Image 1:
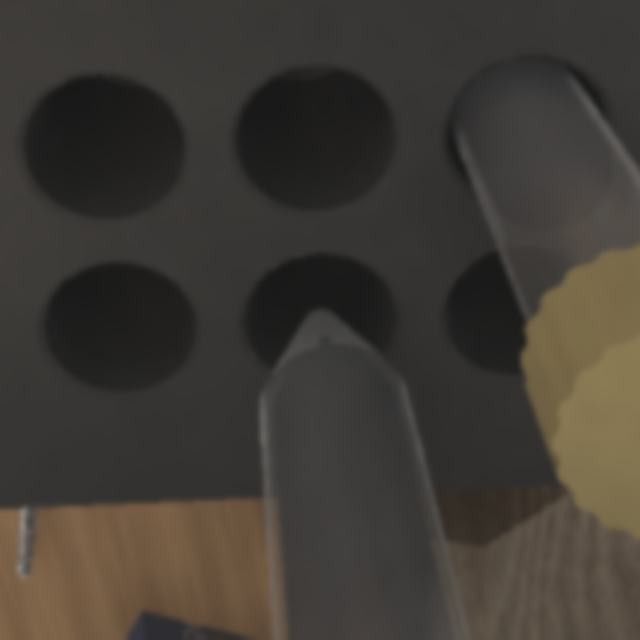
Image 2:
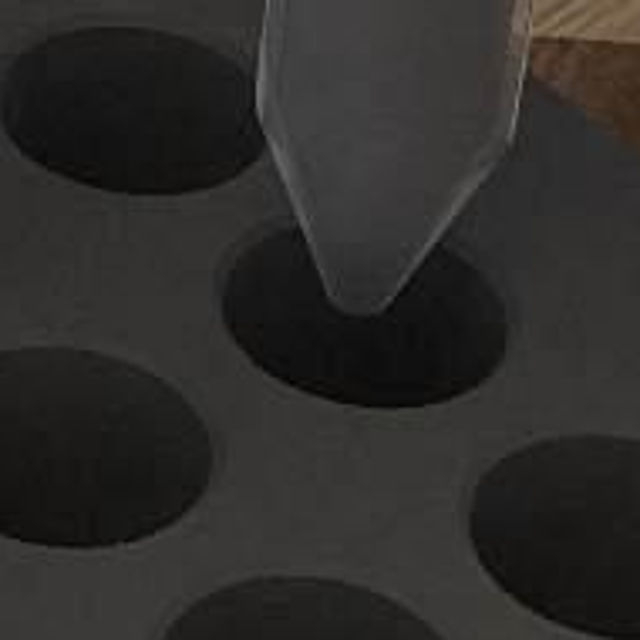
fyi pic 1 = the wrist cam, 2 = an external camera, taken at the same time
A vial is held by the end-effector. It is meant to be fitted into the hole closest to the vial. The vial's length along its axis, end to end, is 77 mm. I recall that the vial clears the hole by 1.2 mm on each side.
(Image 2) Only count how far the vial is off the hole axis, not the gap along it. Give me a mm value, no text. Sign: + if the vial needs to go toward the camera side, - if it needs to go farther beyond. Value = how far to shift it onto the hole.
-0.7
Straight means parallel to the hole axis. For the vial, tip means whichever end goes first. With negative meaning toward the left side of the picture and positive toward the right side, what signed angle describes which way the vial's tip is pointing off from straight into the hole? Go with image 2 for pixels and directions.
+2°
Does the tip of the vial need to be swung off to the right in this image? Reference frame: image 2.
No.
